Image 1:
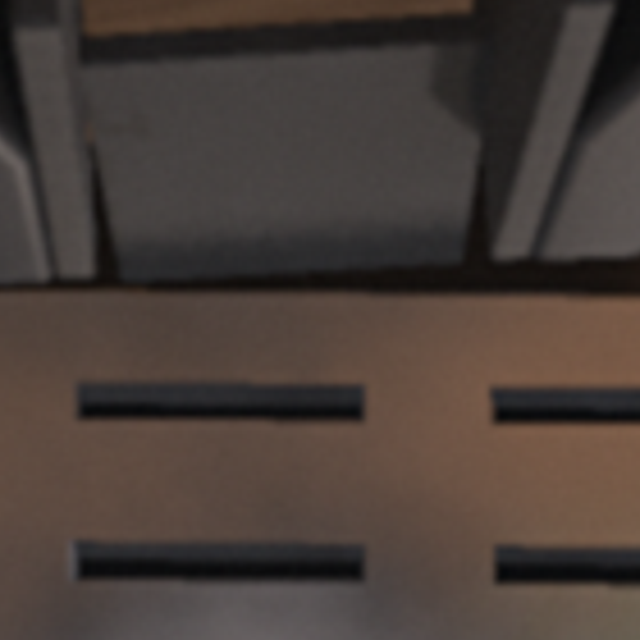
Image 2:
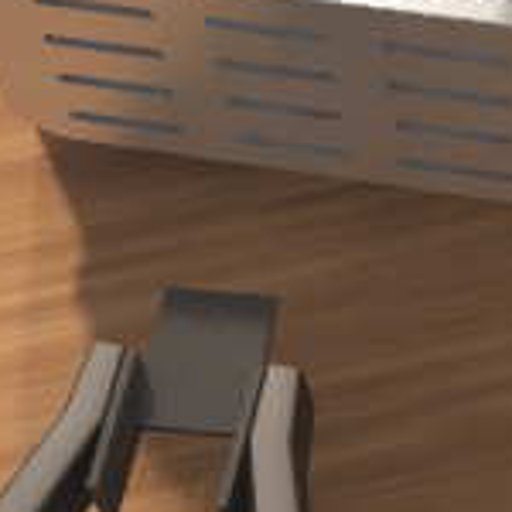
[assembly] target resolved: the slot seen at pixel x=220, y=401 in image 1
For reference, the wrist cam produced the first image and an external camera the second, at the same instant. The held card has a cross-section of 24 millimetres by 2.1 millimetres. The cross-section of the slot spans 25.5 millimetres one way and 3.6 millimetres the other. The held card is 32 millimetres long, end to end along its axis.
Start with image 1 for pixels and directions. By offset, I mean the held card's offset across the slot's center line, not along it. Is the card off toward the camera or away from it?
toward
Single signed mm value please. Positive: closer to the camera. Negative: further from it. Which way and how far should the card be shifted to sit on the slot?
-2
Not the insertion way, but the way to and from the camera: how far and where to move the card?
2 mm farther from the camera
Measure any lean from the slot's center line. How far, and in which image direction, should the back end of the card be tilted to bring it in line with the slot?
2.3° to the right
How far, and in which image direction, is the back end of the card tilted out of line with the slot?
2.3° to the left
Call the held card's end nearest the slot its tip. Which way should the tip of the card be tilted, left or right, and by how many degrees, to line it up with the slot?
Left, 2.3 degrees
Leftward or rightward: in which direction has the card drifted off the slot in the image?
Rightward
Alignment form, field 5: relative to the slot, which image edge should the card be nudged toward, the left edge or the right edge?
Left edge
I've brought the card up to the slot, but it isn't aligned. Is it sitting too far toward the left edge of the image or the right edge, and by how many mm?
The right edge, 5 mm
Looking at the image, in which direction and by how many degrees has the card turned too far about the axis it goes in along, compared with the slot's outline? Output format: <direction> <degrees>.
counterclockwise 3.4
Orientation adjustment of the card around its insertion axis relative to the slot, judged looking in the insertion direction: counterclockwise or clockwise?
clockwise
